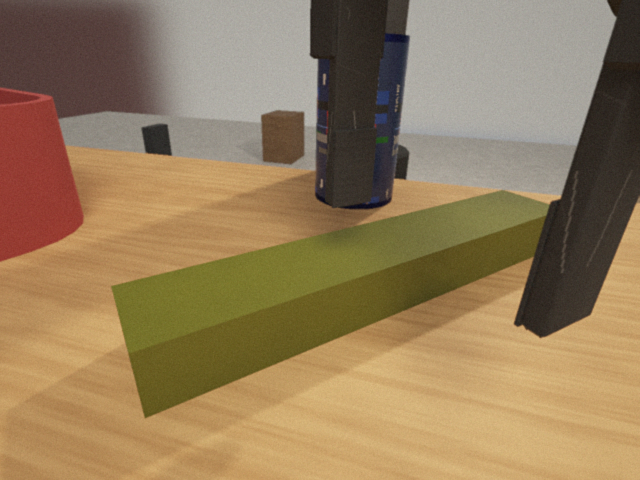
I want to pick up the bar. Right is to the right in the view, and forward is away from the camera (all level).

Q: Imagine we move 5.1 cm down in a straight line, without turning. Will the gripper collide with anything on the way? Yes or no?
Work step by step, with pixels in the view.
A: Path of the gripper's tip: (421, 245) to (401, 370)
Height above the table: 5.5 cm to 0.4 cm
After 2.8 cm, a finger hits the bar at (329, 270).
Answer: Yes
